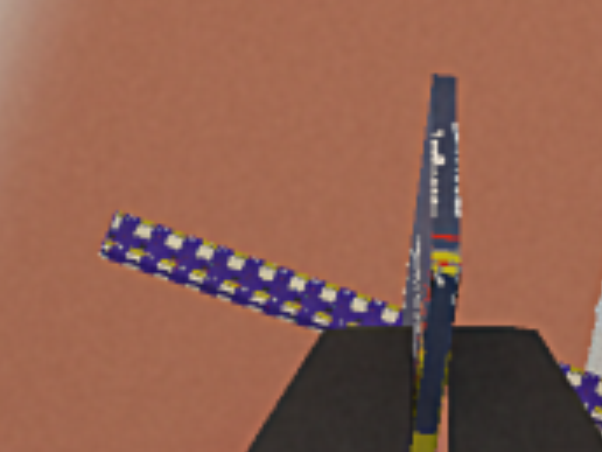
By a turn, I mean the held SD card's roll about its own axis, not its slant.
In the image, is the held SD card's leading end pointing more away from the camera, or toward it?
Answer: away
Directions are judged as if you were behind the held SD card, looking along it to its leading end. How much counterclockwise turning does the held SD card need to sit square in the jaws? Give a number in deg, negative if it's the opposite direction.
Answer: 7
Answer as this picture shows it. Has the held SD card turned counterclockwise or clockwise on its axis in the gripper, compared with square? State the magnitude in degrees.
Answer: 7 degrees clockwise
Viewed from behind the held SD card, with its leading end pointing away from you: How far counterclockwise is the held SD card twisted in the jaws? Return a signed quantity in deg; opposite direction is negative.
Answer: -7
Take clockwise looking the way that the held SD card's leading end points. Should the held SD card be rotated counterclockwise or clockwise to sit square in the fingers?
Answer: counterclockwise
